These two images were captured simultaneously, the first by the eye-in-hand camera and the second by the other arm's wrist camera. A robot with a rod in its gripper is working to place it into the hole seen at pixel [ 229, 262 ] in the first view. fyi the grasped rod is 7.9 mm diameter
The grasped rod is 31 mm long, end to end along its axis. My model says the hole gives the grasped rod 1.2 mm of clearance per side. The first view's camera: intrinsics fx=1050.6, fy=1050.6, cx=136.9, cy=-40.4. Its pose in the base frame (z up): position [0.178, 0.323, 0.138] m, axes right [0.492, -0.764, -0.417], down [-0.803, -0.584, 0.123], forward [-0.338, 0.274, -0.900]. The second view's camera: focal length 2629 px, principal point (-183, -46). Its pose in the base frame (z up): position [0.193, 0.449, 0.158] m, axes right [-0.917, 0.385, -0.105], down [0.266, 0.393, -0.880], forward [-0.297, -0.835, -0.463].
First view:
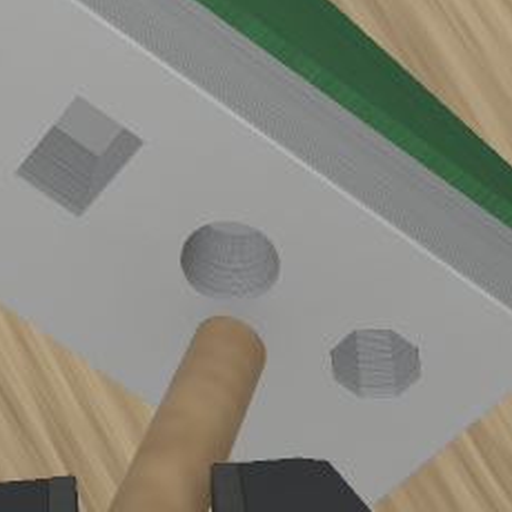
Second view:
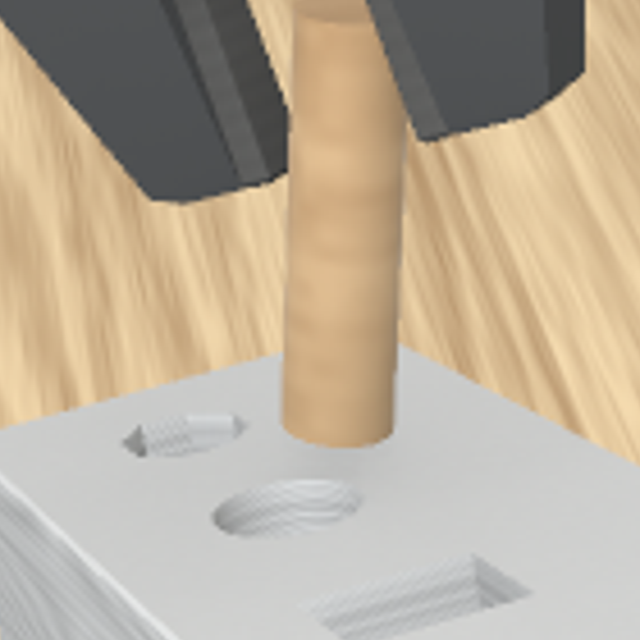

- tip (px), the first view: (229, 347)
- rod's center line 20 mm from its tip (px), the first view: (164, 496)
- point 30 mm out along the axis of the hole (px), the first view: (207, 501)
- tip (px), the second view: (337, 422)
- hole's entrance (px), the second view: (287, 507)
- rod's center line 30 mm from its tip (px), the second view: (351, 15)
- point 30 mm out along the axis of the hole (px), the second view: (208, 82)
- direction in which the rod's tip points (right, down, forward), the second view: [0.02, 0.96, 0.27]
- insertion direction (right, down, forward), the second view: [0.20, 0.97, 0.13]
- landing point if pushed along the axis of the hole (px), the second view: (344, 461)
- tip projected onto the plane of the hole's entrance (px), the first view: (231, 329)
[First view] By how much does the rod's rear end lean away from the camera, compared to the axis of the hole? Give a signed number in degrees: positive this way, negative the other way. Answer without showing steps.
1
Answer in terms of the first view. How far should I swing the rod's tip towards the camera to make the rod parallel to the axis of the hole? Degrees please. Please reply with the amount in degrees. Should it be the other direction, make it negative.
-1
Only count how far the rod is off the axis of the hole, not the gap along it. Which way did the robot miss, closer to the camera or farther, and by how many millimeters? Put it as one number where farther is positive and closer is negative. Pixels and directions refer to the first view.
+8 mm
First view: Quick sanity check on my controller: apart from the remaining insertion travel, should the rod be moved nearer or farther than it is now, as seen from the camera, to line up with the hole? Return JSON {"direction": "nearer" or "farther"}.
{"direction": "nearer"}
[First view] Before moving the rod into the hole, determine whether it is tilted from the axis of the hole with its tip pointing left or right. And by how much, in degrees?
right, 13°
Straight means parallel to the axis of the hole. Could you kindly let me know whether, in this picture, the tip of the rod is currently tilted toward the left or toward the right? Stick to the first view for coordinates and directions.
The tip is tilted toward the right.
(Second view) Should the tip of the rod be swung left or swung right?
It should be swung right.
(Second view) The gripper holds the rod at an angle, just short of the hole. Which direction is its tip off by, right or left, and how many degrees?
Left, 11 degrees
